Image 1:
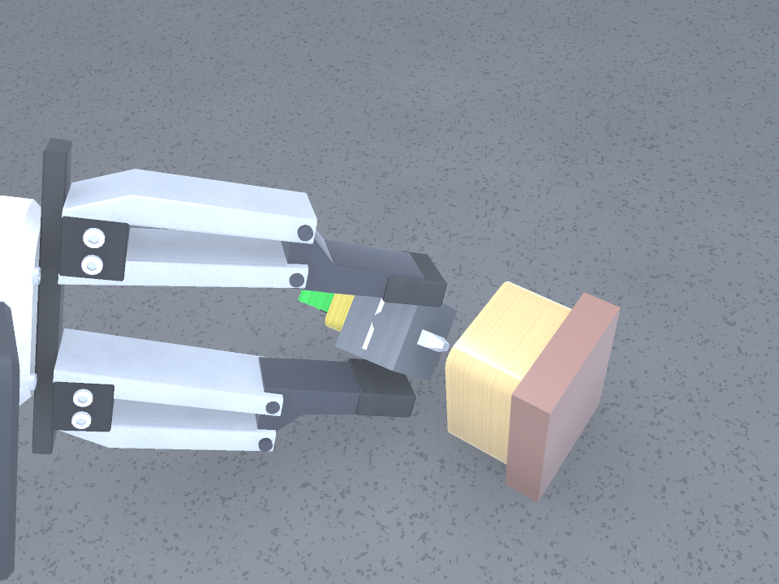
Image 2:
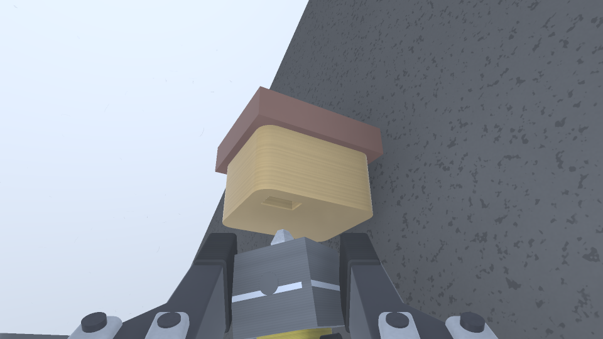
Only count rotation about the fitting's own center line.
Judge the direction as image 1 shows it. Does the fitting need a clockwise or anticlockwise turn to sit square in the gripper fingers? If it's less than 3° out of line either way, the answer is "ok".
Anticlockwise
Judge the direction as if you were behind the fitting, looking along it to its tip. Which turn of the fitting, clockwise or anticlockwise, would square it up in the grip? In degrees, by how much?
Clockwise, 26°
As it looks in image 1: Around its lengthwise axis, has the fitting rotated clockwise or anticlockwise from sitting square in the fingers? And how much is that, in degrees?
Clockwise, 26°
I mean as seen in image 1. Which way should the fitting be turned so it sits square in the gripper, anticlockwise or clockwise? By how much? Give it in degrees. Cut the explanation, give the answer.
Anticlockwise, 26°
